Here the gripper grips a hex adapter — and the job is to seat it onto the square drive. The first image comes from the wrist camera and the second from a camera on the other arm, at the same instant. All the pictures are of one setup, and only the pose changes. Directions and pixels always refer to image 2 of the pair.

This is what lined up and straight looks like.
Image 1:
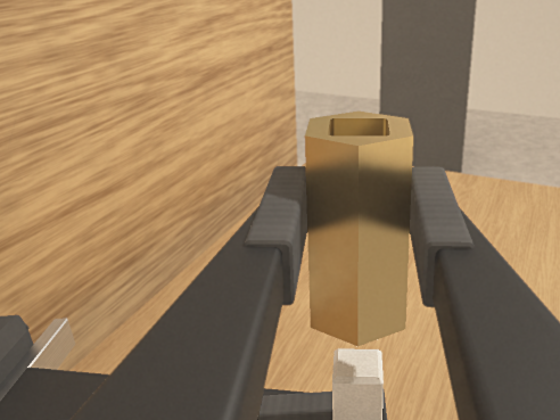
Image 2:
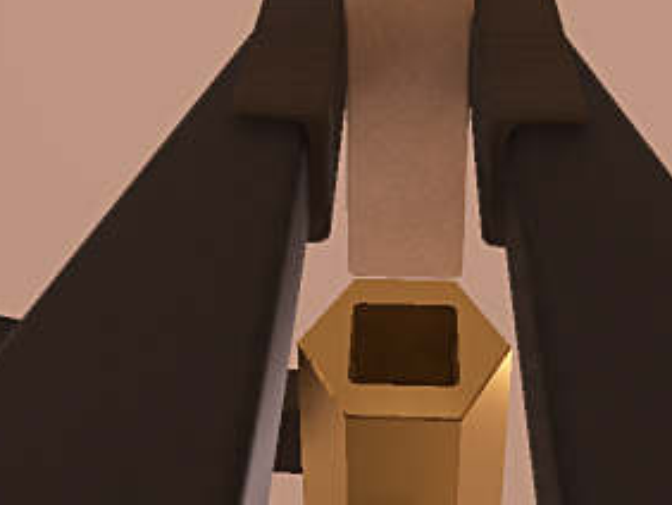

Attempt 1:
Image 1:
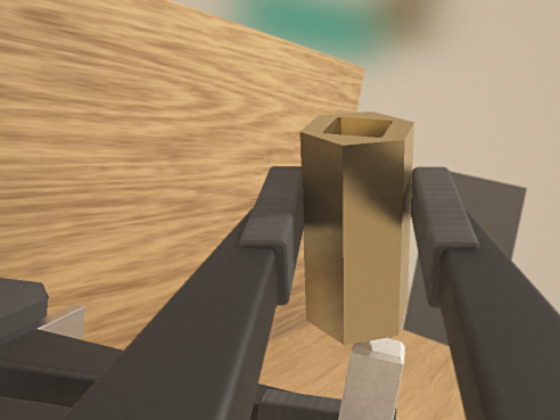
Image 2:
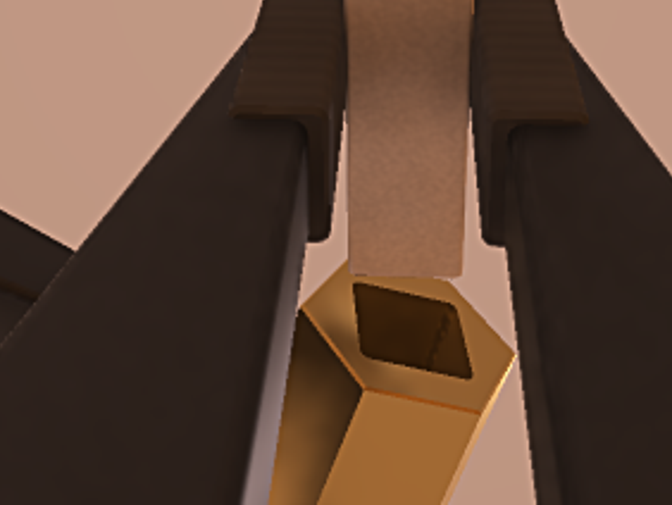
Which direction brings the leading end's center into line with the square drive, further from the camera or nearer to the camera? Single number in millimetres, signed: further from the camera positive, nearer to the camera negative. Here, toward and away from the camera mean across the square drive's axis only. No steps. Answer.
+6.7

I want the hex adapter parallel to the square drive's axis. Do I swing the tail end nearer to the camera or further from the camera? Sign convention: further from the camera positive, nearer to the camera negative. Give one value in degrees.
+8
